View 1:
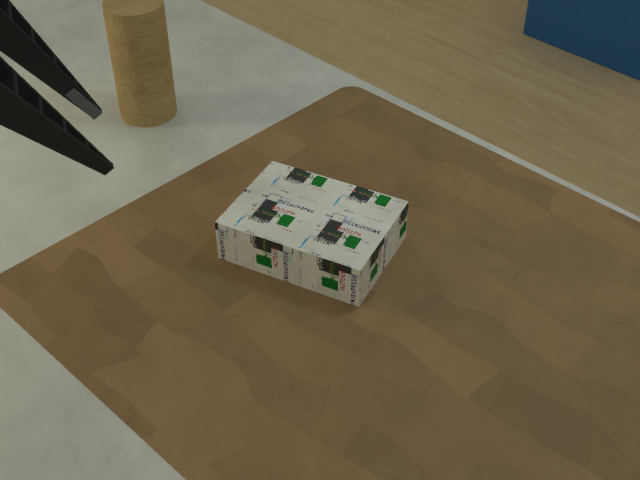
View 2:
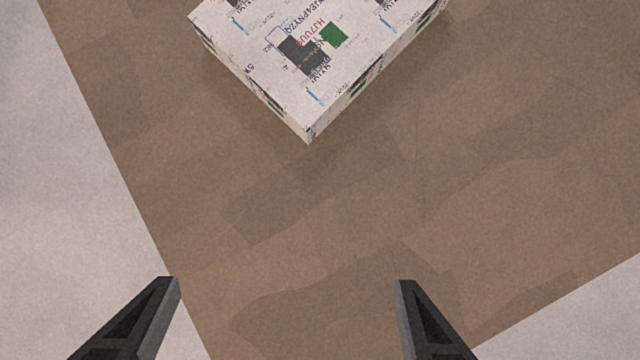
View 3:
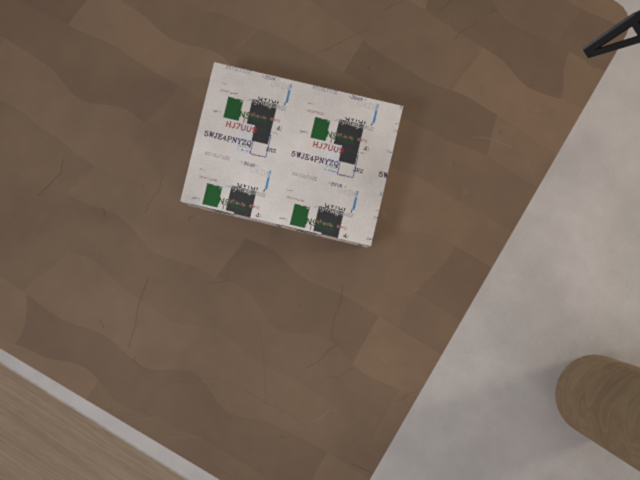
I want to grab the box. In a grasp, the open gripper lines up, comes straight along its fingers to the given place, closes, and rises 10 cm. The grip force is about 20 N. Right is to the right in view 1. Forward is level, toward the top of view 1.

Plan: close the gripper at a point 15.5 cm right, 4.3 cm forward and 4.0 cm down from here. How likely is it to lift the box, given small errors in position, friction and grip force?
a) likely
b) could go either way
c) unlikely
c
